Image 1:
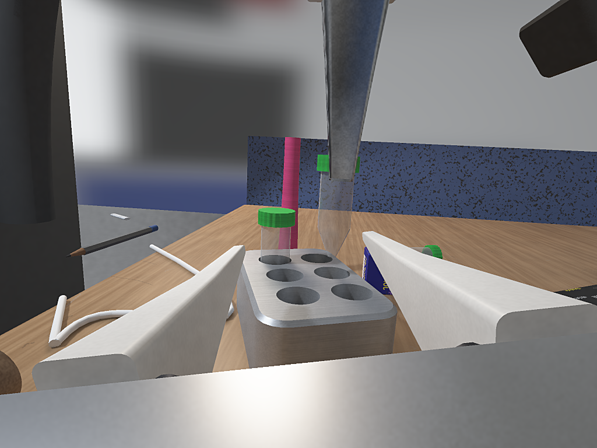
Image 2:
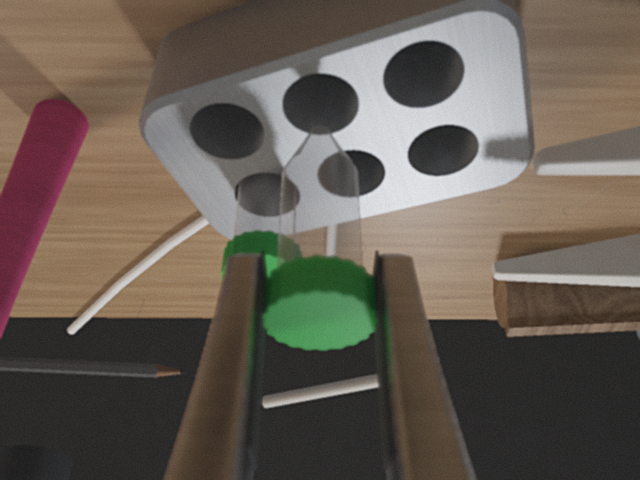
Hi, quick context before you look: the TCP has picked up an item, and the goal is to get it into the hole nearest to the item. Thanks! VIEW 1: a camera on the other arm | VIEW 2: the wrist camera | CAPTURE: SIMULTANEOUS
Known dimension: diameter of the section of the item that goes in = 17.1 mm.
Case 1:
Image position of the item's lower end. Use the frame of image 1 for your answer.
[331, 256]

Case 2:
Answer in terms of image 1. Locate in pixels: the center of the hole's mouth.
[331, 272]

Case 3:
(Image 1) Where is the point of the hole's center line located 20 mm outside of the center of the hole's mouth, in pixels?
[334, 236]

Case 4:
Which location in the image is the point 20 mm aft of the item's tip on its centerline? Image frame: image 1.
[334, 219]

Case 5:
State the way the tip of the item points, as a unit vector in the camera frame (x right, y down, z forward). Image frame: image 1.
[-0.05, 0.98, 0.19]

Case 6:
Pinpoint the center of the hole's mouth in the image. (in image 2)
[320, 105]

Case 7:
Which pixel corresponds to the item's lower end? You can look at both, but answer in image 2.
[320, 132]

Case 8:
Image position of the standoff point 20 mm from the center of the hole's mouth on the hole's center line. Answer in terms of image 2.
[321, 162]

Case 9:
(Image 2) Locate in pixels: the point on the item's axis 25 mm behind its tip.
[320, 210]

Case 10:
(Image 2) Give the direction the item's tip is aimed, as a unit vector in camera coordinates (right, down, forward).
[0.00, -0.79, 0.62]

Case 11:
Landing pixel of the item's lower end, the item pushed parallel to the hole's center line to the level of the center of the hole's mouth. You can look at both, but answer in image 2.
[319, 108]

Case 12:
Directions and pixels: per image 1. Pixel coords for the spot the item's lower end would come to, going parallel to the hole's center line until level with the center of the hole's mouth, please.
[330, 272]

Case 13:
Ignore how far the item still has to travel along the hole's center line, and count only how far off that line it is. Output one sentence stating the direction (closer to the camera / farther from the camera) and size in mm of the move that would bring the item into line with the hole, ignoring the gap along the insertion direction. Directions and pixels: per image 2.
Move it 0.7 mm closer to the camera.

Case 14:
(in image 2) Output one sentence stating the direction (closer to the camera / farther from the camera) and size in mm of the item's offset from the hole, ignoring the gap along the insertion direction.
The item is 0.7 mm farther from the camera.
